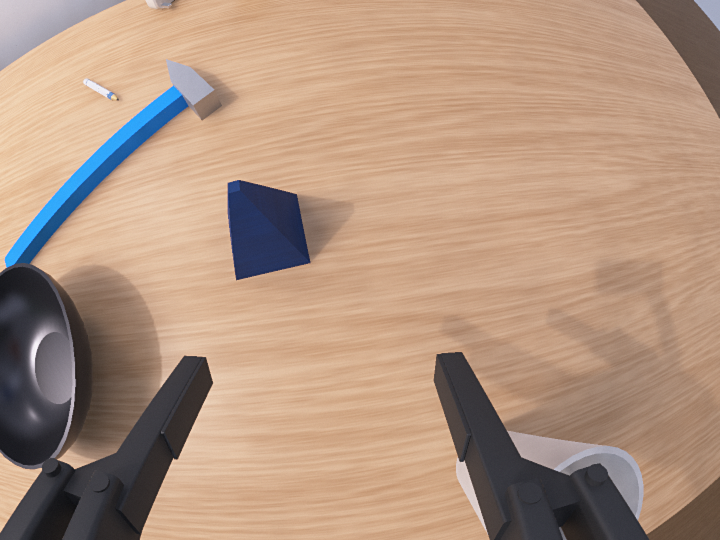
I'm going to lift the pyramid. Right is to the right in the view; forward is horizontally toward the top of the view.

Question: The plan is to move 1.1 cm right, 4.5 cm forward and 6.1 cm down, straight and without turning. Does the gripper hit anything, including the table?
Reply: No.

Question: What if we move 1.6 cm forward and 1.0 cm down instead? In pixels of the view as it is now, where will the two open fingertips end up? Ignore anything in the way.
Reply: (223, 319) and (426, 315)

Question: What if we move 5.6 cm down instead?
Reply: (257, 367) and (405, 364)

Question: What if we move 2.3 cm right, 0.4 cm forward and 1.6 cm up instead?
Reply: (272, 360) and (531, 346)

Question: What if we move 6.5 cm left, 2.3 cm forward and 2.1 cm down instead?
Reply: (99, 298) and (238, 298)
